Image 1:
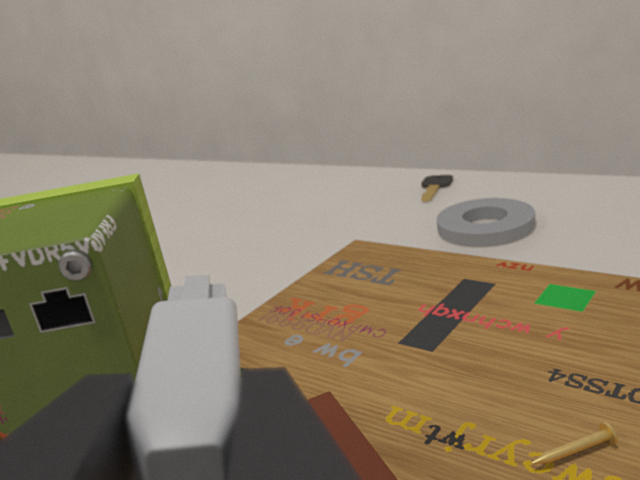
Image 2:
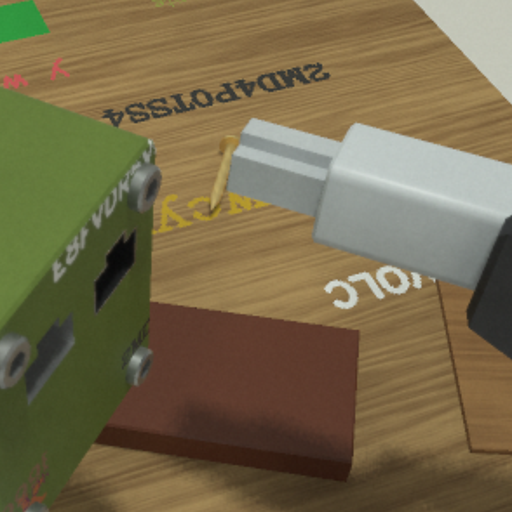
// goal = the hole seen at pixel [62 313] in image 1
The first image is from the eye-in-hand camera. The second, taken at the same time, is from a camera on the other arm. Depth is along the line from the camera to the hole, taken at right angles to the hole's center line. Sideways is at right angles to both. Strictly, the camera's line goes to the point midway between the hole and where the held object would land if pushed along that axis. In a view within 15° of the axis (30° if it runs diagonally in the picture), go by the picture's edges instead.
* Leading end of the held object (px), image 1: (199, 298)
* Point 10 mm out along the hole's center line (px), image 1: (47, 335)
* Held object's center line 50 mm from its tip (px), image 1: (187, 450)
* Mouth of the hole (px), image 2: (115, 271)
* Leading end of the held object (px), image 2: (240, 155)
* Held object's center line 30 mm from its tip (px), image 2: (427, 208)
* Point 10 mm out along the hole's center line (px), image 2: (177, 296)
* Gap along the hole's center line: 5.3 mm
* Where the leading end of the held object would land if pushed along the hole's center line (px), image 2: (210, 144)
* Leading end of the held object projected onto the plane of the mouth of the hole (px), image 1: (201, 287)
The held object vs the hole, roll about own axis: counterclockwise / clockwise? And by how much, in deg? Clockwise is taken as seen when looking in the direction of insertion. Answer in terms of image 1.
Clockwise, 9°
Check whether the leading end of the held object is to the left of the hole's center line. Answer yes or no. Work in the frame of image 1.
No
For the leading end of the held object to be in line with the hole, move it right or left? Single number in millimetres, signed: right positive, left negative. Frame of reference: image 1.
-25.3
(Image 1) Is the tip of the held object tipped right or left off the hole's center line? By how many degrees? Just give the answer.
Left, 4°
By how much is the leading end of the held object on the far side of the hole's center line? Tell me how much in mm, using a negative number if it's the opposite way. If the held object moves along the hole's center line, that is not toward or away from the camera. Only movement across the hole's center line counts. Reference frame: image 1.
-19.0
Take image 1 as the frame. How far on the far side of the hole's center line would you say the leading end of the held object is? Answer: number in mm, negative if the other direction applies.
-19.0
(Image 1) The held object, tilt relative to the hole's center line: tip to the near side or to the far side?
Far side
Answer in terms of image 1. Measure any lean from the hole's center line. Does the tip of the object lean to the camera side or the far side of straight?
It leans to the far side, by 3°.
